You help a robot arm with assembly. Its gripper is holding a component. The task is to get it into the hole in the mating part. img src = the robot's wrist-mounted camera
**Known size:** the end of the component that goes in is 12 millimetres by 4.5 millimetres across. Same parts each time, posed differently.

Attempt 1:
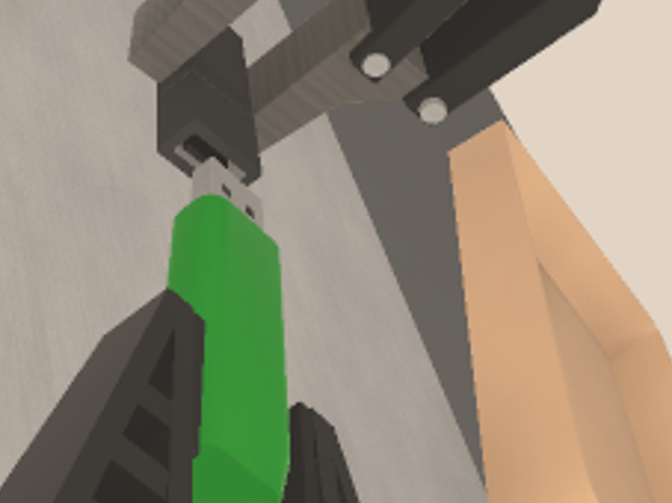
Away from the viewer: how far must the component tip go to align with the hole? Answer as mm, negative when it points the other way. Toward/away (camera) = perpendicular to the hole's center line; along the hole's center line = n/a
-3.2
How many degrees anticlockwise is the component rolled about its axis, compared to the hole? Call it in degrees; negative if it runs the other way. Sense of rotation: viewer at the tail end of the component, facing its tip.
0
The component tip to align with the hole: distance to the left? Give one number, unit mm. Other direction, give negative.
2.5
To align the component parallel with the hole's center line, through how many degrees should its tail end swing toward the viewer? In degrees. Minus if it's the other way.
-5
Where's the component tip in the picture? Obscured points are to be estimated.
(227, 186)
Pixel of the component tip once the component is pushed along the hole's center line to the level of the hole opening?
(226, 176)

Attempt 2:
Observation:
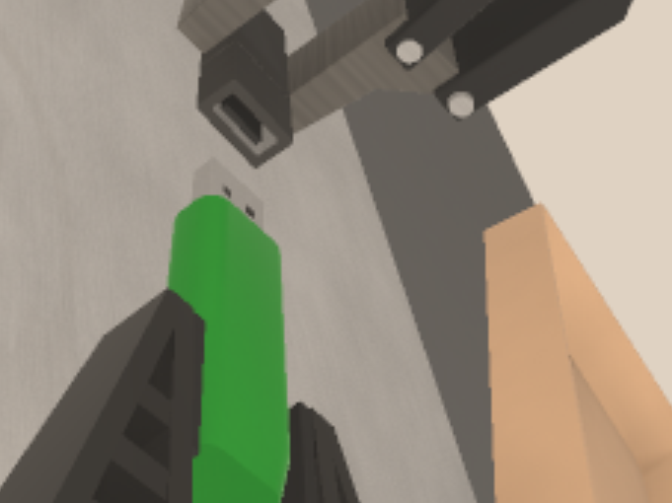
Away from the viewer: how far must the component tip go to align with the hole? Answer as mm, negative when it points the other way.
-3.8
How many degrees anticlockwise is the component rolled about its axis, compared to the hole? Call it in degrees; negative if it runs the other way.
3
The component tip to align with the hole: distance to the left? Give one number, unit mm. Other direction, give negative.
-2.6
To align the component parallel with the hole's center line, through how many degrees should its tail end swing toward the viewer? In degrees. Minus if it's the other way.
0
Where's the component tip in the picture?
(228, 187)
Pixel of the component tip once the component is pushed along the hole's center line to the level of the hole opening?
(229, 143)

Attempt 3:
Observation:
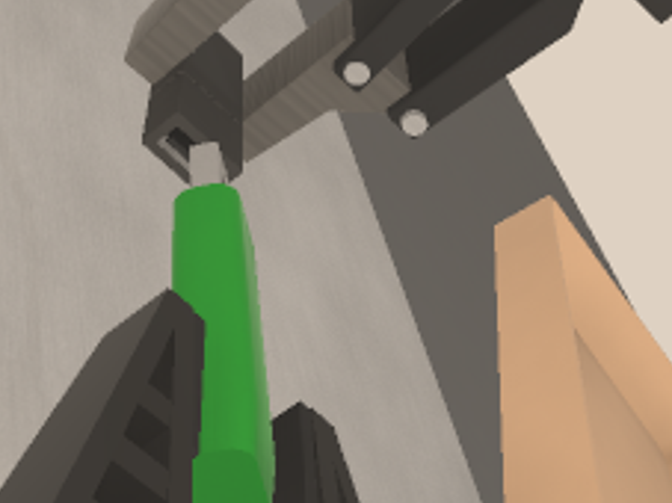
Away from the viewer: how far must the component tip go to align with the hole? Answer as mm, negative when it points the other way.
3.7
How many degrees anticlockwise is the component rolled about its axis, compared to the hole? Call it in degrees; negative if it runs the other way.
-31
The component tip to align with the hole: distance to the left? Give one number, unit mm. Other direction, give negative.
3.3
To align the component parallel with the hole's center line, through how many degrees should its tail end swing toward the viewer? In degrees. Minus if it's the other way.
3
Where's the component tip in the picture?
(211, 172)
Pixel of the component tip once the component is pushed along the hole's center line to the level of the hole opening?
(213, 139)

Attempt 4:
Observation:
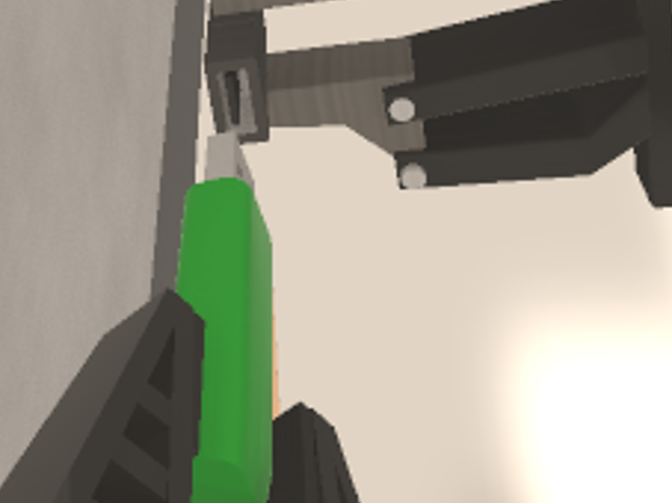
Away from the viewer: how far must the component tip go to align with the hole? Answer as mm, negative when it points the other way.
-4.1
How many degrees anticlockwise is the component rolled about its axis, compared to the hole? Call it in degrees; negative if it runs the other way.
8
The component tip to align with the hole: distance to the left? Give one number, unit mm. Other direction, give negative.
-0.6
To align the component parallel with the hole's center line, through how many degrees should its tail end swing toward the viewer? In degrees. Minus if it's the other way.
7
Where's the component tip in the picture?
(231, 160)
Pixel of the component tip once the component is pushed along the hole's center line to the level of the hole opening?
(232, 124)

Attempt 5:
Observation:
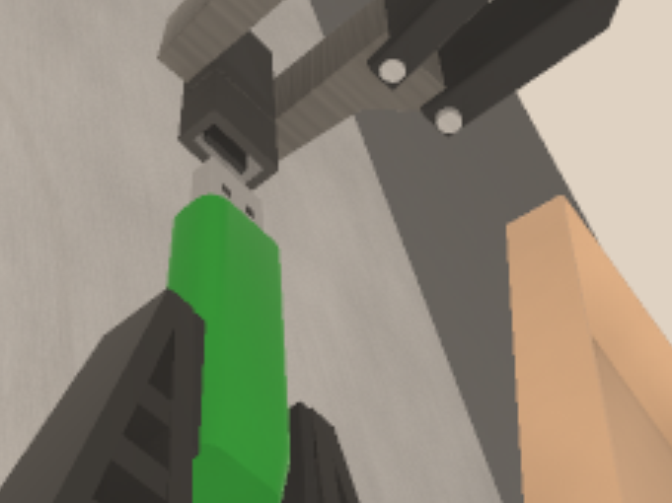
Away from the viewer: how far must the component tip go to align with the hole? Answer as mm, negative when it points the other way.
0.0
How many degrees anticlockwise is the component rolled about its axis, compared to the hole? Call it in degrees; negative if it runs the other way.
0
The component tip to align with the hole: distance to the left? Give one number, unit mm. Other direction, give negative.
0.0
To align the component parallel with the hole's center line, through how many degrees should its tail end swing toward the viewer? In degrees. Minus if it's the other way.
0
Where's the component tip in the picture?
(227, 186)
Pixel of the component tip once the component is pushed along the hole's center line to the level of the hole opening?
(228, 154)
